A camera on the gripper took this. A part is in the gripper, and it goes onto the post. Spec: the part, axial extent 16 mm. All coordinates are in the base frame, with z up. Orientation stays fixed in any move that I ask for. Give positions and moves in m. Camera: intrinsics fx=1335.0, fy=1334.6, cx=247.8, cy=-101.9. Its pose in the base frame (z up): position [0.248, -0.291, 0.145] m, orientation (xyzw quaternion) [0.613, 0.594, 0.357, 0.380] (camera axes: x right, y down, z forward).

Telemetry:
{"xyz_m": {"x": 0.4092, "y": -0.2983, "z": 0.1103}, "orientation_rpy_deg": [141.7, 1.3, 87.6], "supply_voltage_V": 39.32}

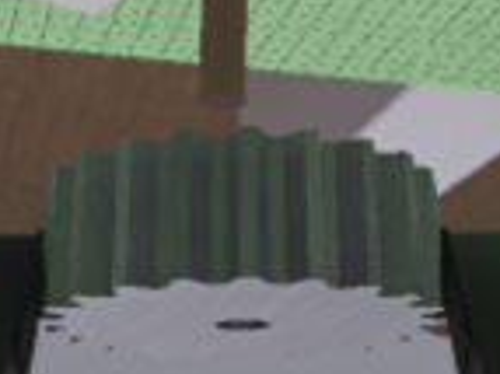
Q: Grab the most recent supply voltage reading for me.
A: 39.32 V
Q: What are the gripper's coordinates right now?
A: {"x": 0.4092, "y": -0.2983, "z": 0.1103}
